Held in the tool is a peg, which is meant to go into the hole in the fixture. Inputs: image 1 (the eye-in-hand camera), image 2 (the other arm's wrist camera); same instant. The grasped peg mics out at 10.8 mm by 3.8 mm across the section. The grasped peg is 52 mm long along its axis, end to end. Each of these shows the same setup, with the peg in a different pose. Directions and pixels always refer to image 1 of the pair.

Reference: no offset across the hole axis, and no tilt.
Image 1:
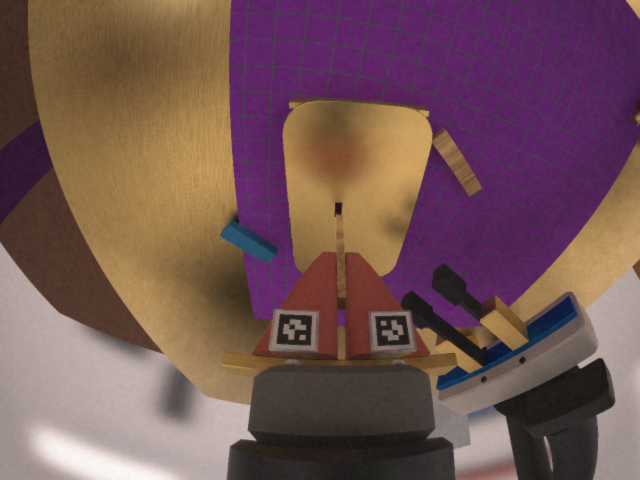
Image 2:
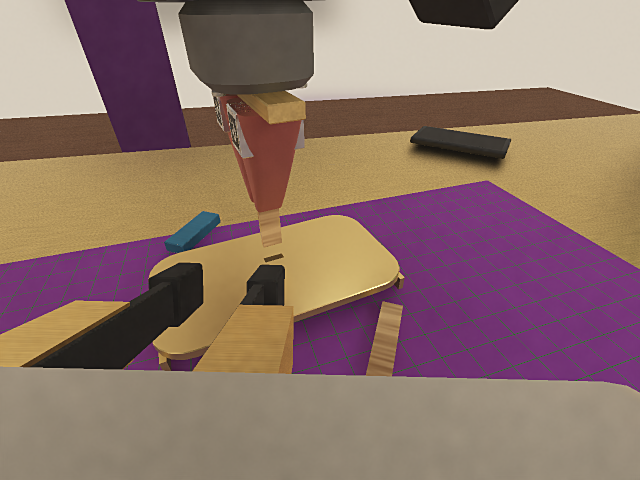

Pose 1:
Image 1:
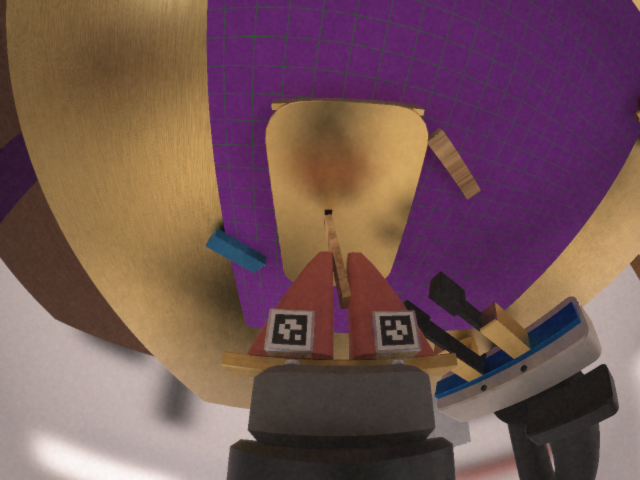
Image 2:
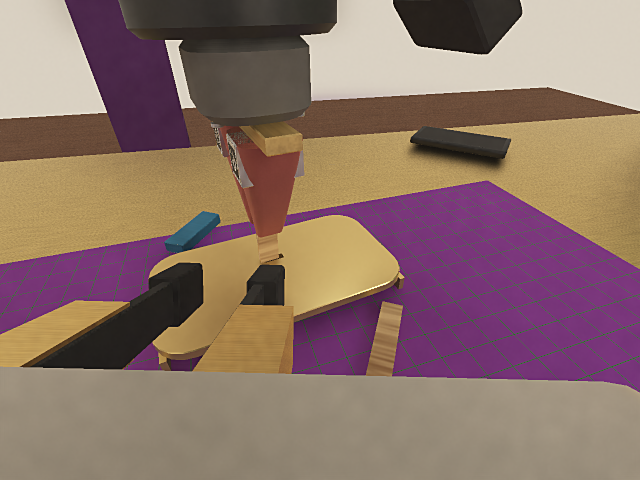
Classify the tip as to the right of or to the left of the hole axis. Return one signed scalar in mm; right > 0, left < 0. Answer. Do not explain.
-0.3

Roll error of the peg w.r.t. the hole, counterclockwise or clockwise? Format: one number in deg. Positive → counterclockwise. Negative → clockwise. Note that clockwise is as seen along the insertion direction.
0

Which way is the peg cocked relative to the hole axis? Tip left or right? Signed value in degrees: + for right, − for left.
-8

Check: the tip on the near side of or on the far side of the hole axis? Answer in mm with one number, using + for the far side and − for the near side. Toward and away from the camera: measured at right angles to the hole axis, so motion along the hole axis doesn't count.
2.8

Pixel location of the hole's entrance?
[328, 217]

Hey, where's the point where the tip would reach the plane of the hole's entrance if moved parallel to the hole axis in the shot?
[327, 221]

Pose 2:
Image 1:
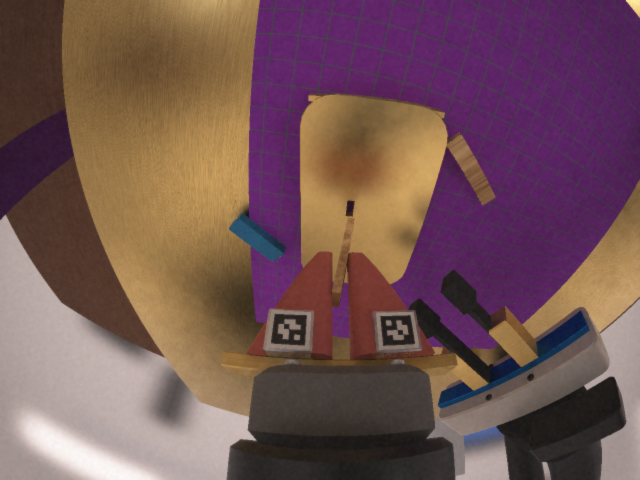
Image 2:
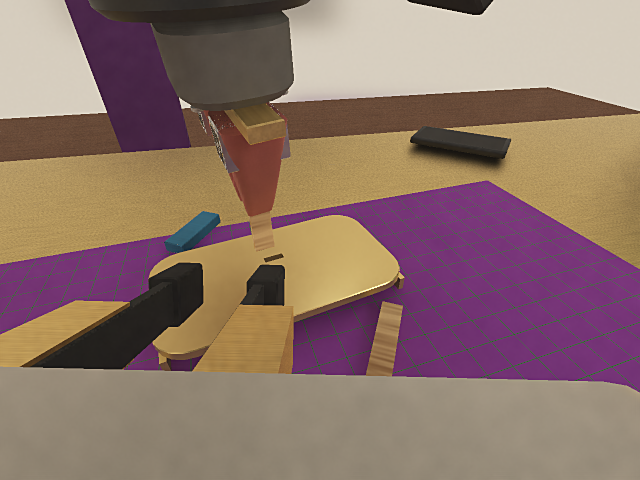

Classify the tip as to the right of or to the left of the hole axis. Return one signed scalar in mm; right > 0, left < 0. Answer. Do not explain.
0.4

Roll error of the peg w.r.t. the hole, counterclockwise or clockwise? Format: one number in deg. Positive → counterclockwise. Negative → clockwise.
1

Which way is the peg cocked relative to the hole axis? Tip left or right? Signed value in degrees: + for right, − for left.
5

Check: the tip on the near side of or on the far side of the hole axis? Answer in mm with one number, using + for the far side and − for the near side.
4.8

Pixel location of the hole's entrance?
[350, 208]

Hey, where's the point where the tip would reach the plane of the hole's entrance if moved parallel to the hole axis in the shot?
[350, 215]

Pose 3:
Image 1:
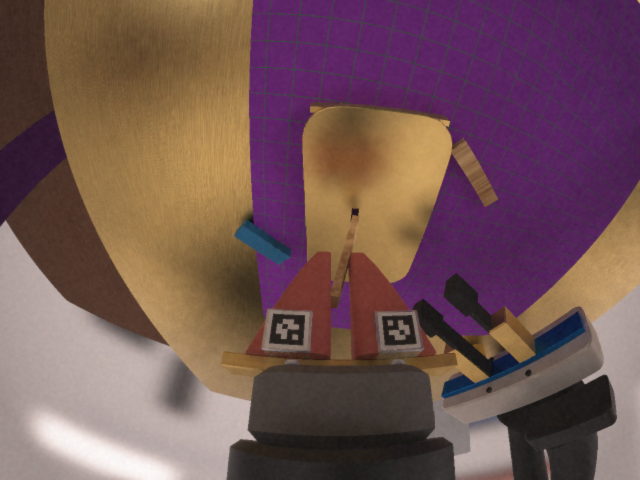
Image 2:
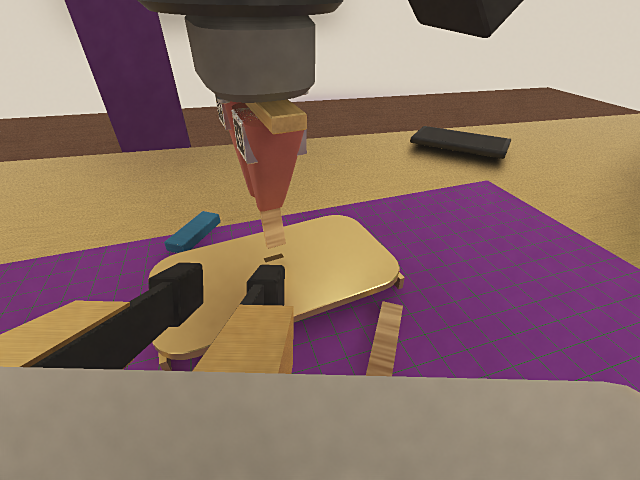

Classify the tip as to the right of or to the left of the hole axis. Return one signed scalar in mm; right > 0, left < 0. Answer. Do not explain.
0.3

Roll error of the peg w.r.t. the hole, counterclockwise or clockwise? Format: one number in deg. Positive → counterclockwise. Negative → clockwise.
0

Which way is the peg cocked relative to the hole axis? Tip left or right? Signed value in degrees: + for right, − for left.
11

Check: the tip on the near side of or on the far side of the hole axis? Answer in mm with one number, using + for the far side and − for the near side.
-2.2

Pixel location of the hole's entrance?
[354, 215]

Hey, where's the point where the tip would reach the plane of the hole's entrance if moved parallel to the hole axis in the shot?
[355, 212]

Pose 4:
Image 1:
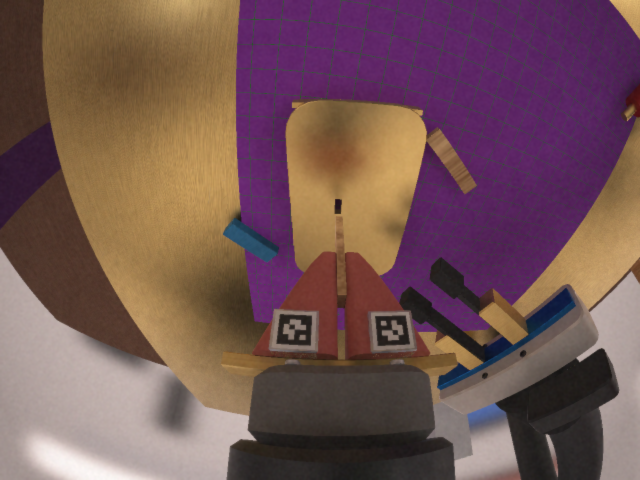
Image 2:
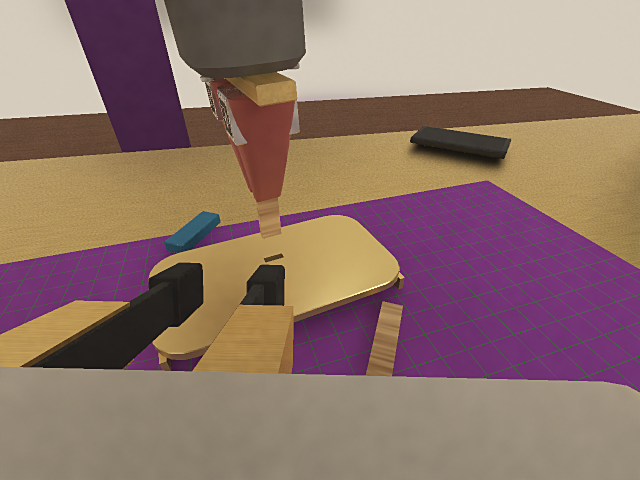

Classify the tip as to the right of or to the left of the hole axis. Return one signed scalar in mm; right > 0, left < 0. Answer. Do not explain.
-0.1

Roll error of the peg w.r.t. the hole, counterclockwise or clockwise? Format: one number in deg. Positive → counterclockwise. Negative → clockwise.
0

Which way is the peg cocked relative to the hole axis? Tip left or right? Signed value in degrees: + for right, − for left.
0

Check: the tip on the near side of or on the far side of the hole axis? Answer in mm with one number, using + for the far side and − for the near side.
-0.1

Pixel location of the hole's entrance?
[338, 206]

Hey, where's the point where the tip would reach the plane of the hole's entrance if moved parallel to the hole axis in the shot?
[337, 206]

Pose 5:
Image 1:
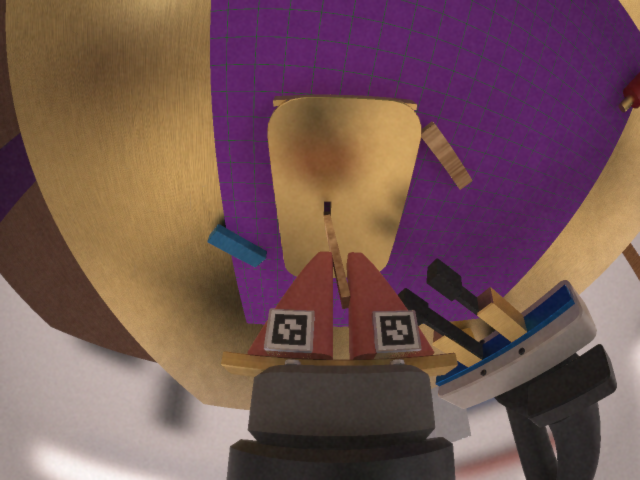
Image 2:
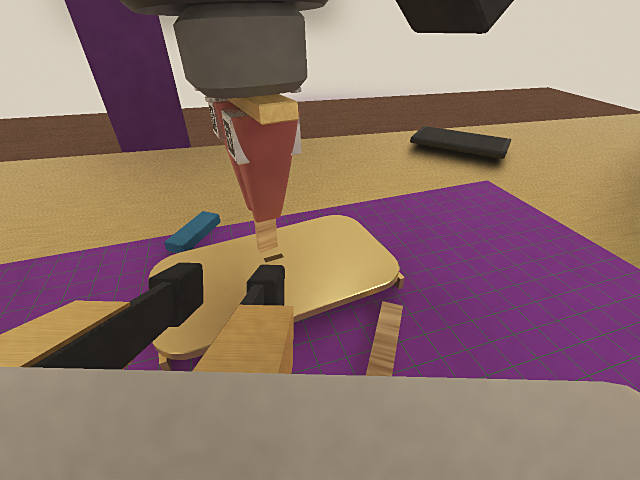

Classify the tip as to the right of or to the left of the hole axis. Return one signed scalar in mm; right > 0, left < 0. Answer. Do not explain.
-0.6

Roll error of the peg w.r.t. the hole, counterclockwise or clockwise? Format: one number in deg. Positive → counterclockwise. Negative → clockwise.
6

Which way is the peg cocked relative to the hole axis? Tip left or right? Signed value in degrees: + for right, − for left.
-6

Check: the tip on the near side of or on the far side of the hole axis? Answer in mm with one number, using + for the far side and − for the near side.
2.7

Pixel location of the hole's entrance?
[327, 209]

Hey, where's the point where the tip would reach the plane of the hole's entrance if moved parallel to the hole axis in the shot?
[326, 212]
